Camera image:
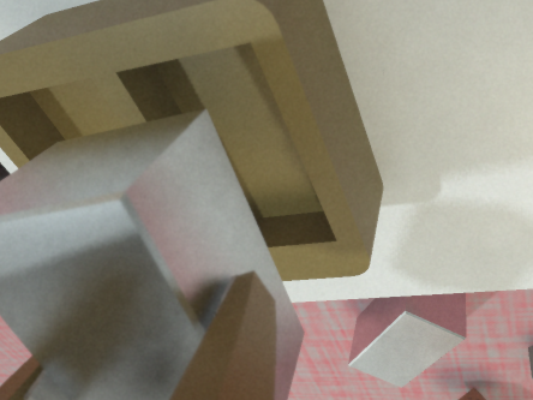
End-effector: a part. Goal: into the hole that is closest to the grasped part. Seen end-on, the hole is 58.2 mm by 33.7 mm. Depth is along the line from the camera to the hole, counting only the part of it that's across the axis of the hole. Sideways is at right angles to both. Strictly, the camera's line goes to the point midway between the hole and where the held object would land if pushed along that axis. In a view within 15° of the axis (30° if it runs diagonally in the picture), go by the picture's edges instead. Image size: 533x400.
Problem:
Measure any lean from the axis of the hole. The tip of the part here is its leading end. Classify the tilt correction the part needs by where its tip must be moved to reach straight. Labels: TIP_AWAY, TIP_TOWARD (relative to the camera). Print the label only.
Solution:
TIP_TOWARD
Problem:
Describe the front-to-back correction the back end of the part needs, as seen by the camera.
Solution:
Leaning away from the camera
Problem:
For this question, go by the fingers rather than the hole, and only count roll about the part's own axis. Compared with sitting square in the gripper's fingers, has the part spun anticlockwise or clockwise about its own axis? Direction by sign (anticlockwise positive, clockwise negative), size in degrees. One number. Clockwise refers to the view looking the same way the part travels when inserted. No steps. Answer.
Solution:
-8
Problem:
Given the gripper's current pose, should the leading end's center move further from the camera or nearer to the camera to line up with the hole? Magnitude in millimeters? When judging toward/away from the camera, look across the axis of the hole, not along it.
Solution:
nearer, 0.4 mm
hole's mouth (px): (237, 165)
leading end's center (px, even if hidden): (194, 244)
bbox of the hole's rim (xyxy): [115, 42, 337, 251]
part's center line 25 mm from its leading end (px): (132, 341)
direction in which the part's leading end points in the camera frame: [0.08, -0.48, 0.87]
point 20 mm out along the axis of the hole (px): (204, 222)
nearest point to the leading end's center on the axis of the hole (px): (193, 242)
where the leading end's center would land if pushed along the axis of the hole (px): (238, 166)
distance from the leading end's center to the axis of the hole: 0.6 mm
